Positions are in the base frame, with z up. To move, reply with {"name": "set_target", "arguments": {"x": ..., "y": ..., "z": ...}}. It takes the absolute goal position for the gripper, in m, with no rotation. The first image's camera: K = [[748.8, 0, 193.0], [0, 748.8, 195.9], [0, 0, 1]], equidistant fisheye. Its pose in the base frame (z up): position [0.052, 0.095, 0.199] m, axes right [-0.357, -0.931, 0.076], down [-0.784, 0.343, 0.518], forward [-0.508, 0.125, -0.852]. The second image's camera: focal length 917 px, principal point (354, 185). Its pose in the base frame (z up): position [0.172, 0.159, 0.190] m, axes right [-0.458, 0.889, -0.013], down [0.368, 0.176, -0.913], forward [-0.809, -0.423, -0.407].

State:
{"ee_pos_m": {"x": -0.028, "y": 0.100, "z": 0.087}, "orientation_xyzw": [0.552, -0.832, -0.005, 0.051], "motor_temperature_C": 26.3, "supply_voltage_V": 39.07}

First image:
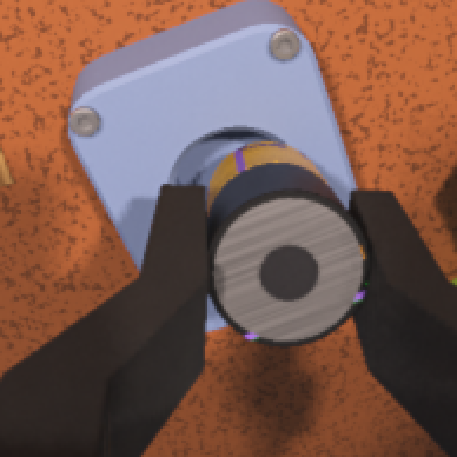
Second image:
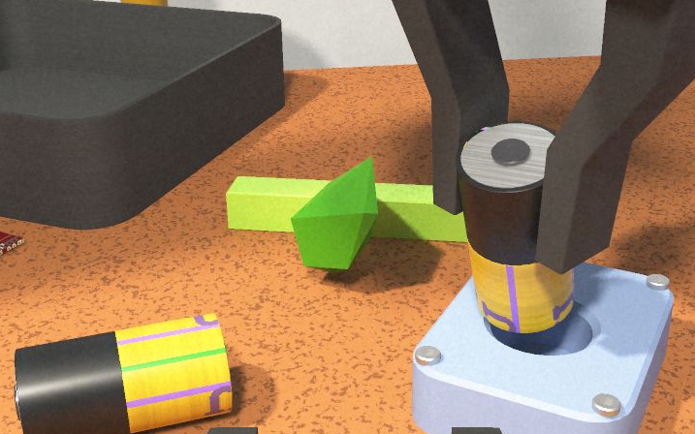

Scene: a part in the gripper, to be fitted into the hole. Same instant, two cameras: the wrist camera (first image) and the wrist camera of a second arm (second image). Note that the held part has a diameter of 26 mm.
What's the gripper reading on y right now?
0.100 m

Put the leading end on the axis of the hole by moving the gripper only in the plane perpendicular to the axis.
{"name": "set_target", "arguments": {"x": -0.026, "y": 0.106, "z": 0.087}}
